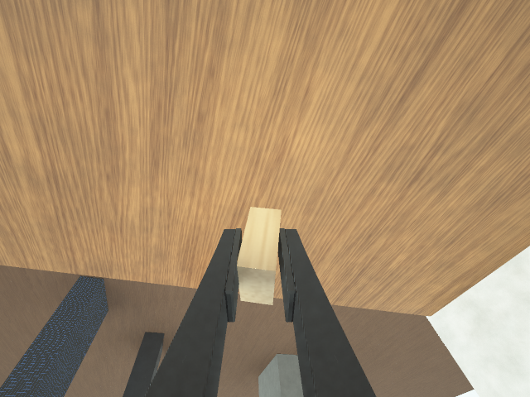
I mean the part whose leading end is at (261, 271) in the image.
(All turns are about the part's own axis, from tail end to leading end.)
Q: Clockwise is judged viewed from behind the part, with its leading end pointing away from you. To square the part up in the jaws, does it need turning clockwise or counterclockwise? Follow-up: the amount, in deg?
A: counterclockwise, 8°

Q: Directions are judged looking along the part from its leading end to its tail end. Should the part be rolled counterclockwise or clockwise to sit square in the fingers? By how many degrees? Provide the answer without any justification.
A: clockwise, 8°
